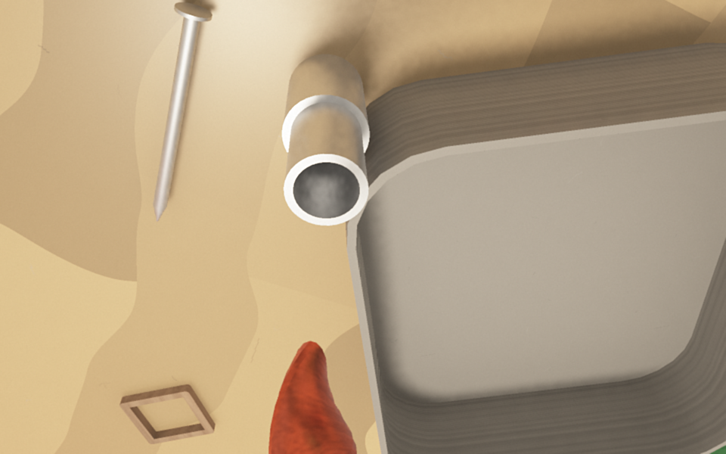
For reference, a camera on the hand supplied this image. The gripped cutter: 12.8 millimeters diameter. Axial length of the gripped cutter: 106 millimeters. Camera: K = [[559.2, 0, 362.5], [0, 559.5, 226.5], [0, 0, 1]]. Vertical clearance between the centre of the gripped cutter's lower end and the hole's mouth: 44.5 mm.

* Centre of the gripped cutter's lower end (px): x=310, y=369
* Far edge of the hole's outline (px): x=325, y=218
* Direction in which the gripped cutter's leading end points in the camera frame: [-0.10, -0.50, 0.86]
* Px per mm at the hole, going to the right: 4.4
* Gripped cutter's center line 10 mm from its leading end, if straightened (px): x=309, y=420
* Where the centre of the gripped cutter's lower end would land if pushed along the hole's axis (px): x=314, y=218

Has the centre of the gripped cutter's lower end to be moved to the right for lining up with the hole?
Yes

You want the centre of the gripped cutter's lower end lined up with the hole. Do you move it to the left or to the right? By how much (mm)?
2.8 mm right

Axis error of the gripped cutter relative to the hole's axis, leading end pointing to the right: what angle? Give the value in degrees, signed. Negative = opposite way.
-2

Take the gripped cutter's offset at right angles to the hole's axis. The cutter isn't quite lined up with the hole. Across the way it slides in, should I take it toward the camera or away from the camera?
toward

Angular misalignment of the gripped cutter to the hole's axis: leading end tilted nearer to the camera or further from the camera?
Further

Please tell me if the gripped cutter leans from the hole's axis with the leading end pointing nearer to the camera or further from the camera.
Further
